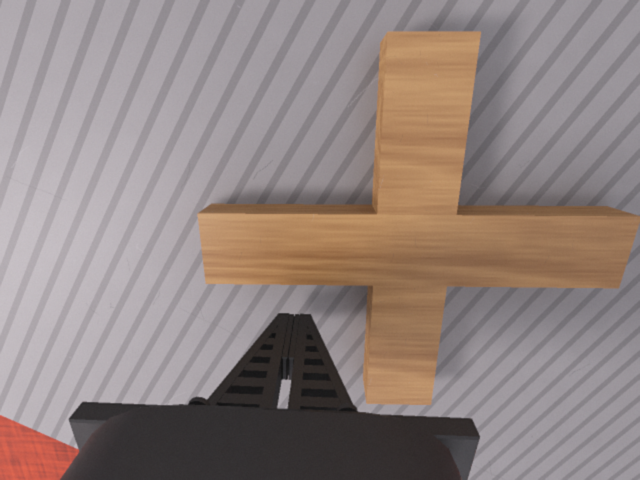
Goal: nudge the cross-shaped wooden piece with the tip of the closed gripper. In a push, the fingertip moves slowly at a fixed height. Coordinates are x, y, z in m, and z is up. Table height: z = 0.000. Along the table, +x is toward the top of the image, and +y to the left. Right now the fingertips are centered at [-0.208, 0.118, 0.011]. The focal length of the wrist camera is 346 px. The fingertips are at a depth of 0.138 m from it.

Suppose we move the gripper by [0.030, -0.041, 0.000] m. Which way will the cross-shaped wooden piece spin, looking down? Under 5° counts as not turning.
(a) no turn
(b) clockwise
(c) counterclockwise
a
